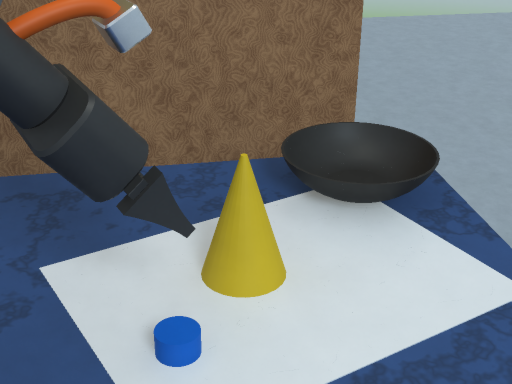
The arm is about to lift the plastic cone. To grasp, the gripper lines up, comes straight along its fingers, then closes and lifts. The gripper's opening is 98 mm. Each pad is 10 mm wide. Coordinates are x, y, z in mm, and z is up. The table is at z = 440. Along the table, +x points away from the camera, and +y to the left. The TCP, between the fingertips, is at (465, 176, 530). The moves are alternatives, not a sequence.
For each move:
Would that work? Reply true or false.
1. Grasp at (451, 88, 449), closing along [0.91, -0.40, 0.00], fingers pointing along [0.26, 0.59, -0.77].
false
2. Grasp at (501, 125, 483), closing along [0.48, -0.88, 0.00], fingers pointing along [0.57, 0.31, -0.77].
true
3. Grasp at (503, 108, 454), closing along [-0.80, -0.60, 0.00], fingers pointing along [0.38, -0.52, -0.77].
true
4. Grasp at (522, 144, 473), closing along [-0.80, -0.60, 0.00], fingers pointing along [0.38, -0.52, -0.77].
false
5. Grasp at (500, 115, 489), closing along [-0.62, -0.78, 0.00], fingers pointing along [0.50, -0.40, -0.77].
true
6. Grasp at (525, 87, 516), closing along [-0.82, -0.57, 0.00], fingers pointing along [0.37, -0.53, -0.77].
true
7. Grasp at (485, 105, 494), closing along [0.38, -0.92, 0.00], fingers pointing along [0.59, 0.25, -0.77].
false
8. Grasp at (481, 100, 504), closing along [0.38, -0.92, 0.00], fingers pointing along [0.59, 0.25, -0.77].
false
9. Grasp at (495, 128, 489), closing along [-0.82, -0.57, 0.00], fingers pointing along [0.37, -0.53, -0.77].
false
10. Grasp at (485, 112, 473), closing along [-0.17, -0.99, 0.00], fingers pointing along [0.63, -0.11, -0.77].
false
